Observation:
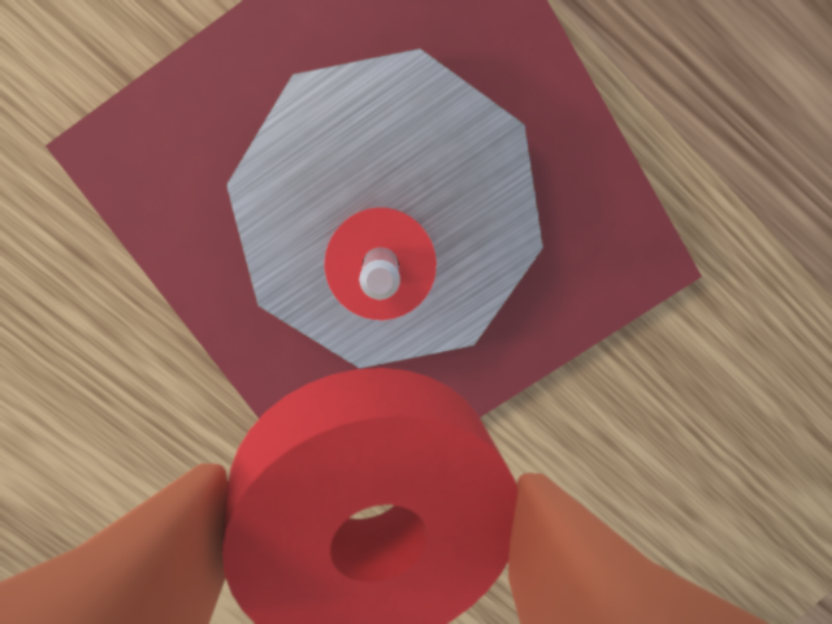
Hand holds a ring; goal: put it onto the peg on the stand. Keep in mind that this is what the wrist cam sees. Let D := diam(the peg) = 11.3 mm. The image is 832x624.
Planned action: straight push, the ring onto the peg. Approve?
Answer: Not yet. Tilt the ring's rear end 10 deg to the left and 11 deg toward the top of the picture, pivoting on its leading end. Move the ring 1.2 mm to the right and 13.3 mm toward the top of the picture. Then slide it straight on.
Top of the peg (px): (379, 280)
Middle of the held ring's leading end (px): (365, 484)
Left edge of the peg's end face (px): (366, 281)
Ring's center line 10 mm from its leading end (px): (377, 535)
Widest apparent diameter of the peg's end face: 26 px
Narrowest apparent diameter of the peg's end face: 26 px
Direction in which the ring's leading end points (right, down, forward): [-0.22, -0.40, 0.89]
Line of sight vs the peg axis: 9 deg
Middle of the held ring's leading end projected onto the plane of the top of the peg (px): (375, 327)
